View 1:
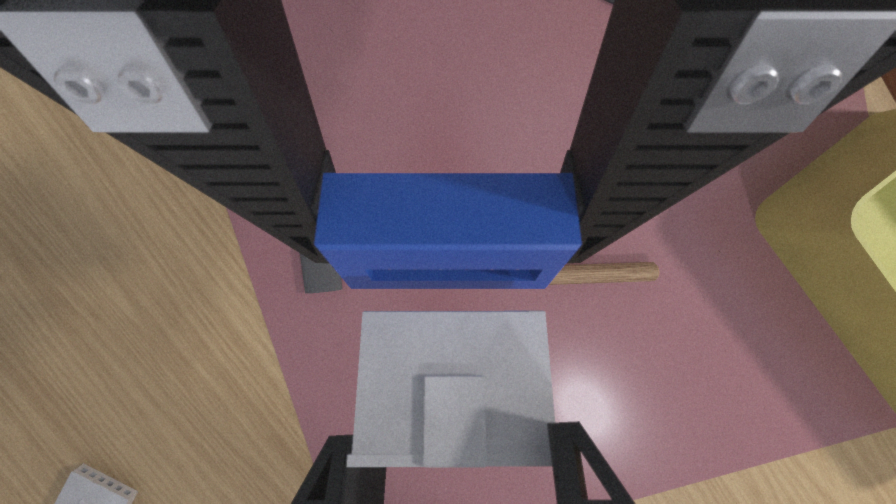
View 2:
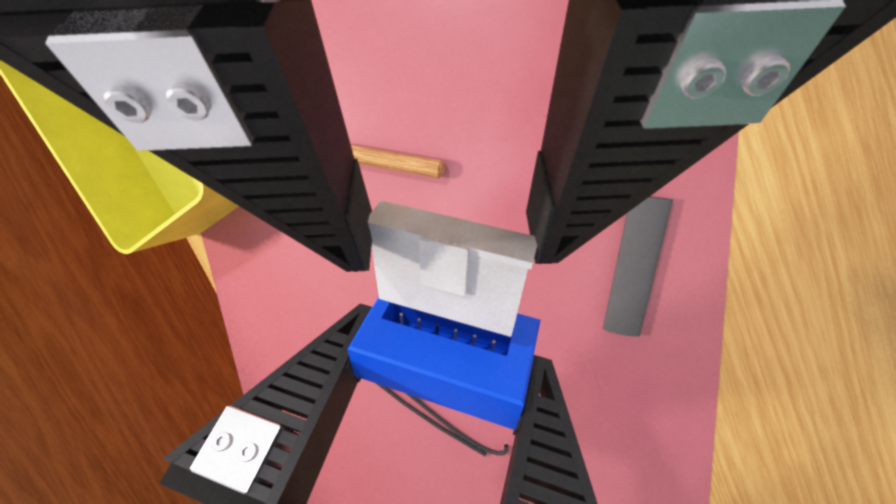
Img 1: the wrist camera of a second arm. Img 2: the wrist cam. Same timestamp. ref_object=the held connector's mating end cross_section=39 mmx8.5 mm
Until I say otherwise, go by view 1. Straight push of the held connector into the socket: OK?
Yes. It's lined up and straight, so push it straight in.
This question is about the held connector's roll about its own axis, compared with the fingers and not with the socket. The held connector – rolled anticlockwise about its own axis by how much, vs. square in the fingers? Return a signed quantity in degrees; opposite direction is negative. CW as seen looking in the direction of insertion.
-20
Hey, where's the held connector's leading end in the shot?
(453, 314)
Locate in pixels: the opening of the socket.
(453, 275)
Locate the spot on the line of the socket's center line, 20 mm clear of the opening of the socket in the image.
(454, 364)
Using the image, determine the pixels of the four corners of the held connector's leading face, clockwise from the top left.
(362, 310), (545, 310), (536, 318), (369, 319)
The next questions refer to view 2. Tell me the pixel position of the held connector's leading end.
(447, 306)
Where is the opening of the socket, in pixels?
(446, 324)
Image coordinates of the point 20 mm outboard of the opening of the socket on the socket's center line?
(448, 281)
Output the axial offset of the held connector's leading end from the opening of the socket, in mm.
9 mm
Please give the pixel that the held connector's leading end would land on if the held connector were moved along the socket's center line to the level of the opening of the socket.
(446, 324)
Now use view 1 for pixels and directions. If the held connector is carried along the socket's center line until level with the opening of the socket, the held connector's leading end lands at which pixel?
(453, 275)
